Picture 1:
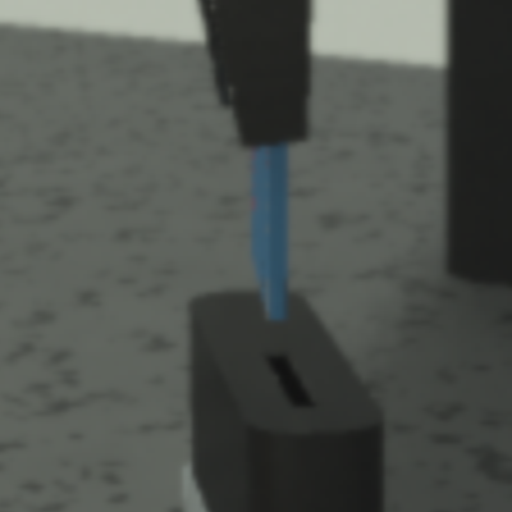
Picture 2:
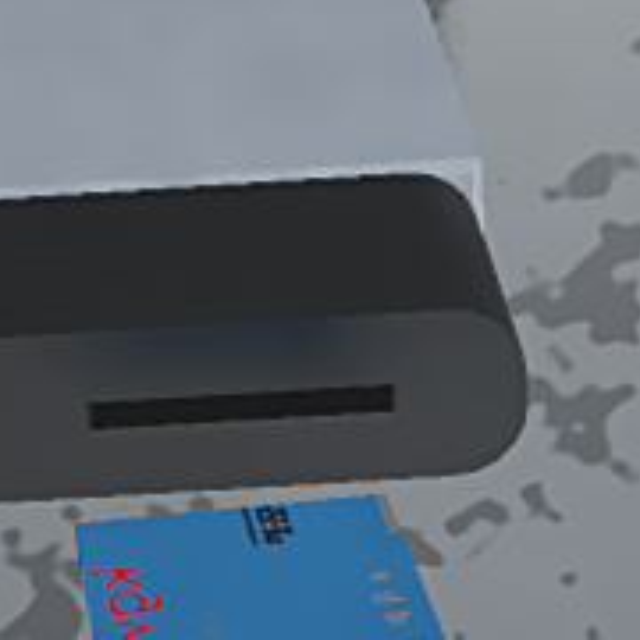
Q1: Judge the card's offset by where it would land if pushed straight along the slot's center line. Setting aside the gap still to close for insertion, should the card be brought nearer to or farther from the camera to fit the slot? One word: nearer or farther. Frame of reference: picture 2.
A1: nearer
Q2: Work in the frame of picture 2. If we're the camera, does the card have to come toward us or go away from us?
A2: toward us
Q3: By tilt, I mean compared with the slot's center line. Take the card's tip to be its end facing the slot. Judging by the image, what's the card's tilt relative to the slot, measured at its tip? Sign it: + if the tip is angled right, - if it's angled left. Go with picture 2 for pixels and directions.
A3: -7°
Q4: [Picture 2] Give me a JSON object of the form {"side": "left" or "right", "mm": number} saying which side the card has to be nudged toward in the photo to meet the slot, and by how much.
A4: {"side": "right", "mm": 1.7}
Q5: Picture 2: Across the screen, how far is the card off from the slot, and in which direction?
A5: 1.7 mm to the left
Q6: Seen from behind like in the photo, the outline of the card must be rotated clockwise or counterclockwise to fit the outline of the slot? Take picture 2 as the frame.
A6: counterclockwise
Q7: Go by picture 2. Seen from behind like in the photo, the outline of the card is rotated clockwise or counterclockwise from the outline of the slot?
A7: clockwise
